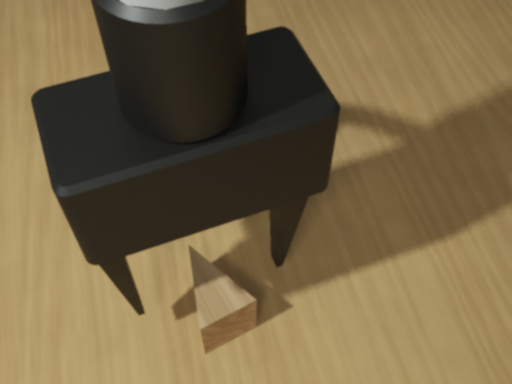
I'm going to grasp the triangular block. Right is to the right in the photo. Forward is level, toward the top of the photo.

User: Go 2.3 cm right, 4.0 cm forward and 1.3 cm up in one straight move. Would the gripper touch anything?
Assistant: No.
